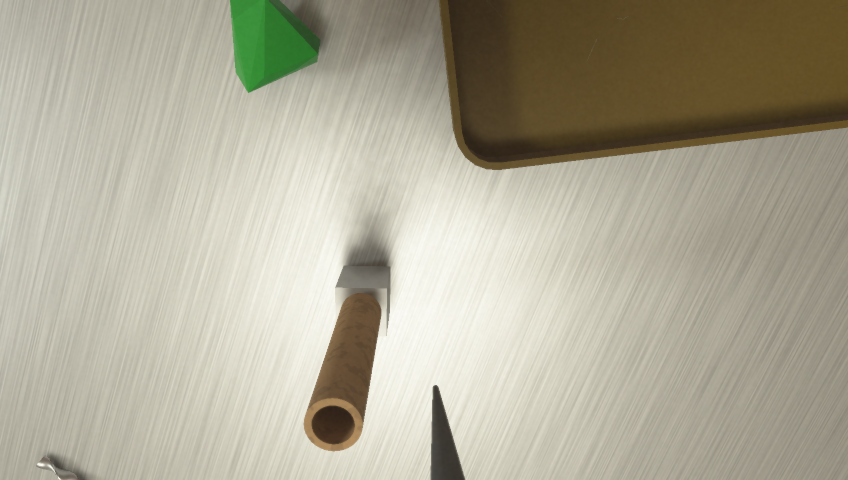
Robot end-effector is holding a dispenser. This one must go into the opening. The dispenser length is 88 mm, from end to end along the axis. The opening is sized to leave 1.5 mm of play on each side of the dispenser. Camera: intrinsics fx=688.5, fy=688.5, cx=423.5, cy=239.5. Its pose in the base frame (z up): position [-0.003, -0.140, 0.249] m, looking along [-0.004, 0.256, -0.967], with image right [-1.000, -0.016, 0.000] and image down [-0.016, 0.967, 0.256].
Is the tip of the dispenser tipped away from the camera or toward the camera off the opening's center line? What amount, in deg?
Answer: 4° away
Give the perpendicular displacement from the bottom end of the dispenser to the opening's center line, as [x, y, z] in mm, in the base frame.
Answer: [24.3, 10.2, 0.0]
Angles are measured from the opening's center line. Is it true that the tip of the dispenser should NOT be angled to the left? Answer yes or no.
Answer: yes
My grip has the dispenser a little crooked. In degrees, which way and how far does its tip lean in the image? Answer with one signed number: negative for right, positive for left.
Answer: 2°
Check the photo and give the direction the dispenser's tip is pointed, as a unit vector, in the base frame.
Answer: [0.04, 0.06, -1.00]
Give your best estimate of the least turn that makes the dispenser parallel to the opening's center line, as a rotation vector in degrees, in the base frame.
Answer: [-4, 2, 0]
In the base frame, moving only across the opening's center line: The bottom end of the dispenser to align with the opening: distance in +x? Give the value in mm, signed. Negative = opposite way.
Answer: 24.3
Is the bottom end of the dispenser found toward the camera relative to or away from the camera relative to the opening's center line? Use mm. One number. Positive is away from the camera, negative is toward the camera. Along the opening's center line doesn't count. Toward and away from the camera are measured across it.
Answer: -12.6
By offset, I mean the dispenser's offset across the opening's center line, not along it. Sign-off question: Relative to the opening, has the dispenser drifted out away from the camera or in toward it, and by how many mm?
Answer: In toward the camera, 12.6 mm
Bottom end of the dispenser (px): (435, 387)
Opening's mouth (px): (333, 425)
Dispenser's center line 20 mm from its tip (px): (440, 427)
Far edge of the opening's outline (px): (331, 444)
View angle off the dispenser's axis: 23°
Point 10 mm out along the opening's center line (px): (327, 447)
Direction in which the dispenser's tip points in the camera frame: [-0.04, -0.19, 0.98]
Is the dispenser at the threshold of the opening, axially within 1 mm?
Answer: Yes
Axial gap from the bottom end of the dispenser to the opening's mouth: 0.2 mm
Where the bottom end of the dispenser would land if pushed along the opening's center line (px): (435, 387)
